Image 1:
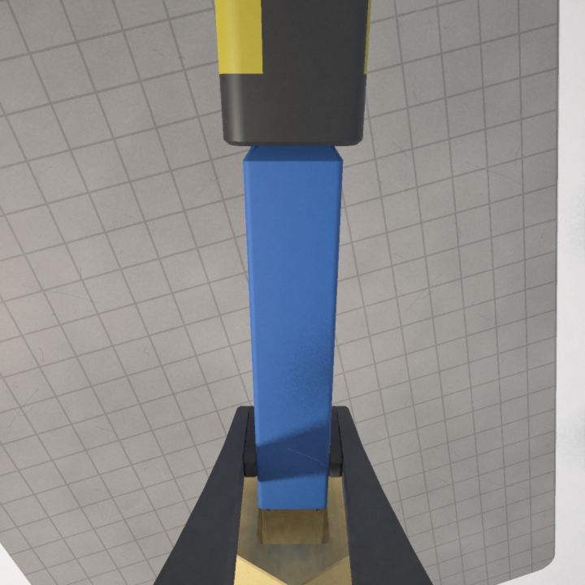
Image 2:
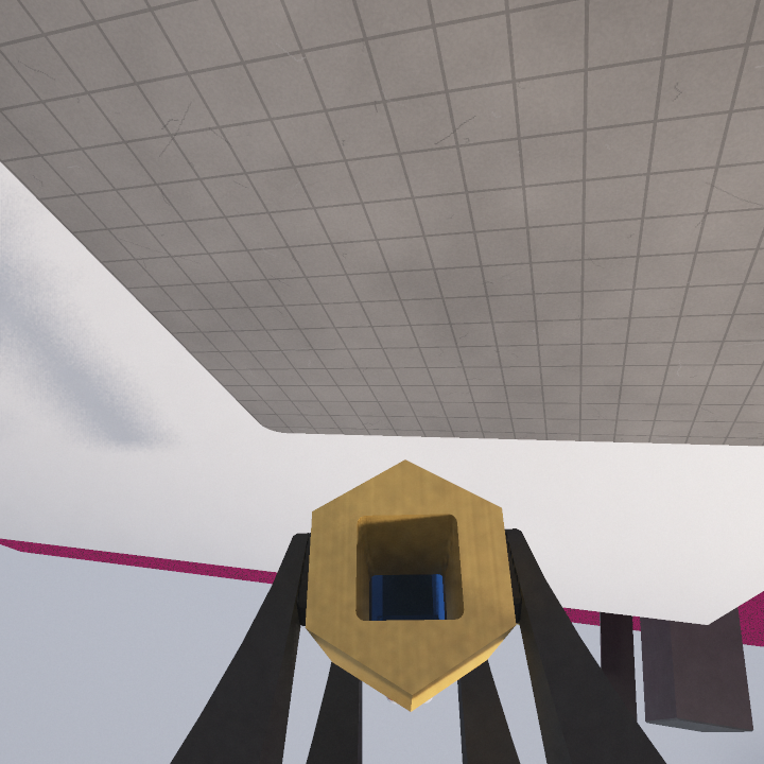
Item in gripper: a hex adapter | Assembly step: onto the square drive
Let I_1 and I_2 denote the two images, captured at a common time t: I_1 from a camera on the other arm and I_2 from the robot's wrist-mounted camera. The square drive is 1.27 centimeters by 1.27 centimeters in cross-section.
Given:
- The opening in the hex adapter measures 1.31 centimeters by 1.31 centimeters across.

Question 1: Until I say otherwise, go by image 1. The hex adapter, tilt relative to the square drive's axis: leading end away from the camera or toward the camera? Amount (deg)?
0°

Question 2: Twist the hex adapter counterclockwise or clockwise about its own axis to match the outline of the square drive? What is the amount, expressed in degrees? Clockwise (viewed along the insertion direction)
0°

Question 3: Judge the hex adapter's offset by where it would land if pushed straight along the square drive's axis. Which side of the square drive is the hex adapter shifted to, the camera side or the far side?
The camera side, 4 mm.

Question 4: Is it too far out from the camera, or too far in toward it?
Too far in toward the camera, 4 mm.
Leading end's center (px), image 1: (293, 511)
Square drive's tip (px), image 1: (292, 488)
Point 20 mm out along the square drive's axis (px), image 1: (292, 555)
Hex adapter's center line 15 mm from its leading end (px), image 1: (292, 563)
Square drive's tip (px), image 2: (407, 589)
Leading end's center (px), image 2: (407, 614)
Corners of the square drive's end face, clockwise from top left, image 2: (377, 559), (435, 558), (439, 620), (377, 621)
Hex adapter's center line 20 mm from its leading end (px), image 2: (408, 585)
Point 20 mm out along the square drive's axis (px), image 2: (406, 556)
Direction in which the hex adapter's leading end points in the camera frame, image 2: [0.03, 0.54, 0.84]
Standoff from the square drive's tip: 1 mm
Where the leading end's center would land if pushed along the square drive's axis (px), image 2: (407, 615)
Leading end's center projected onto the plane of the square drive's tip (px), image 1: (293, 507)
